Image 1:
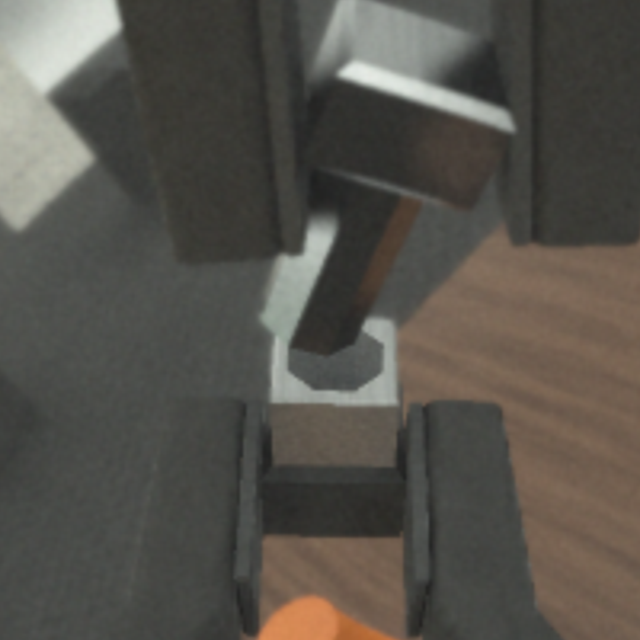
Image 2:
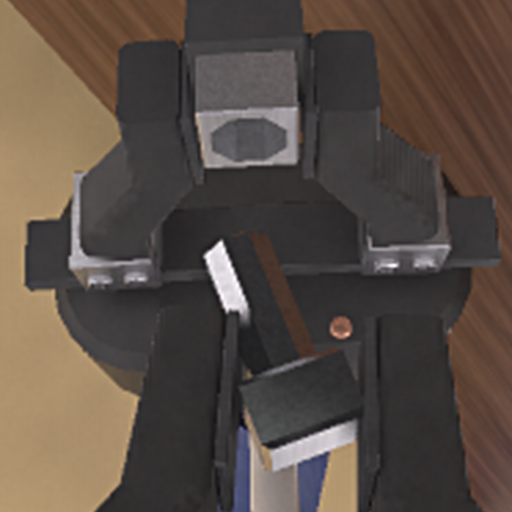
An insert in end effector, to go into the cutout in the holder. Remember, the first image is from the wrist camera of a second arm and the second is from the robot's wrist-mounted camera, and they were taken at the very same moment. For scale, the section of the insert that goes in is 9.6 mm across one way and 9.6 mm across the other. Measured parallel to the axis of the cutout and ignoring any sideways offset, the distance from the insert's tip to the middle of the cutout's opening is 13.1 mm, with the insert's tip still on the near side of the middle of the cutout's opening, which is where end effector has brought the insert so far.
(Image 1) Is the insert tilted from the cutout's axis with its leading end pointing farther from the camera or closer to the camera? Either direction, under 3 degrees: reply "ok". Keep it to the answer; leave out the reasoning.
ok

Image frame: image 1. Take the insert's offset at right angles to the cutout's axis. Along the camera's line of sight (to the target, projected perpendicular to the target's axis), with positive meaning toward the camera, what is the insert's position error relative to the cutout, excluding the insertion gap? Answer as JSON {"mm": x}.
{"mm": 9}

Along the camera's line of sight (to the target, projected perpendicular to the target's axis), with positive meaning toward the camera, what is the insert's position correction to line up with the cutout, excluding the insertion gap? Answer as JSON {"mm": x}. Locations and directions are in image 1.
{"mm": -9}

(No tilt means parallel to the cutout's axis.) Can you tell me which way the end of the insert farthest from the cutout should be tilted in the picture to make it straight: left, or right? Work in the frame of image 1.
Left

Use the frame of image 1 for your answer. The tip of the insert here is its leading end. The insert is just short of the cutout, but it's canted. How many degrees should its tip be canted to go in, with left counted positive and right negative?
-18°
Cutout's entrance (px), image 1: (335, 356)
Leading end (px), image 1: (308, 320)
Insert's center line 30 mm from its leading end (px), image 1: (420, 65)
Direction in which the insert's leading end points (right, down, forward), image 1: [-0.34, 0.59, 0.73]
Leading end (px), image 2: (235, 249)
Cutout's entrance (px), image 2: (249, 140)
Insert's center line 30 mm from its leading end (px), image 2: (311, 435)
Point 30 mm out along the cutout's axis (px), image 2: (256, 331)
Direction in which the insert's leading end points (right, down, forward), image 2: [-0.37, -0.89, 0.27]
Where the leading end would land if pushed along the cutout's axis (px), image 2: (233, 174)
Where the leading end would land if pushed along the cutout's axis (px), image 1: (309, 412)
